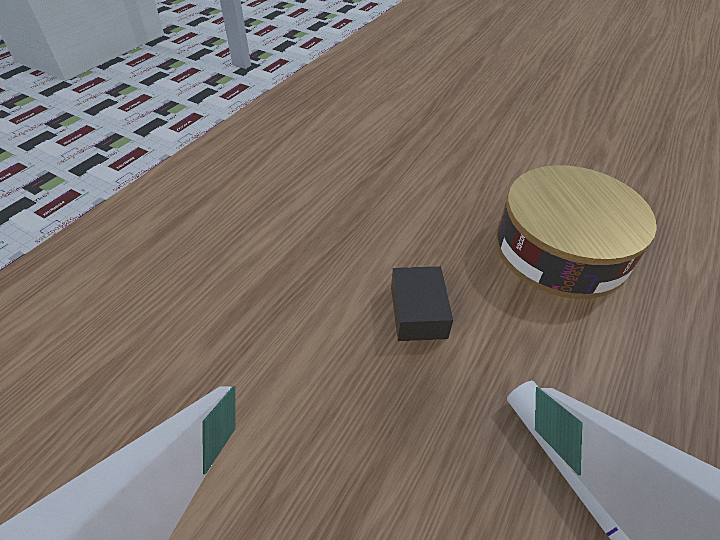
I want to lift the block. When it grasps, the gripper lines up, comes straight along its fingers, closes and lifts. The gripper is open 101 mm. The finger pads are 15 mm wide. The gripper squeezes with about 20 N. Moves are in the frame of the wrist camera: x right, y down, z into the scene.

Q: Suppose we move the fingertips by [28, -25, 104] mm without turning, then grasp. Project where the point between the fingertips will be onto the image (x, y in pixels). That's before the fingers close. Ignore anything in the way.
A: [426, 308]

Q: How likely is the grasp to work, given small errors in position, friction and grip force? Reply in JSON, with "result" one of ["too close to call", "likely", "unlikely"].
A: {"result": "likely"}
